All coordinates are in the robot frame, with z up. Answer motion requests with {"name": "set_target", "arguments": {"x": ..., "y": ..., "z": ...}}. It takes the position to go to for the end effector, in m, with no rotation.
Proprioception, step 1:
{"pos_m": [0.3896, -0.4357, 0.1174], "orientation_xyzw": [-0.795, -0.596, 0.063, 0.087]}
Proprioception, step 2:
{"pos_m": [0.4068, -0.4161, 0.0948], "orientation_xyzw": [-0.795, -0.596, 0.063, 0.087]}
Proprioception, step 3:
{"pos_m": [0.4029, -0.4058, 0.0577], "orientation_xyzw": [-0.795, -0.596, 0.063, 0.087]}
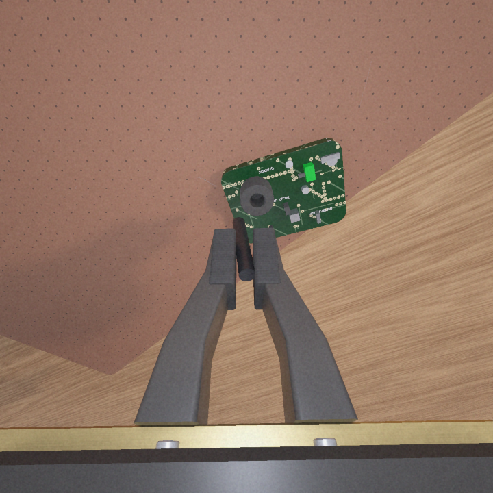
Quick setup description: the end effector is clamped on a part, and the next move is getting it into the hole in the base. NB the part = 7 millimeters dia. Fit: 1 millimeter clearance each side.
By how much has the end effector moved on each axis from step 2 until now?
[-0.0039, 0.0103, -0.0371]
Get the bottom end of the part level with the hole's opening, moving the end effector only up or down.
{"name": "set_target", "arguments": {"x": 0.4029, "y": -0.4058, "z": 0.0439}}
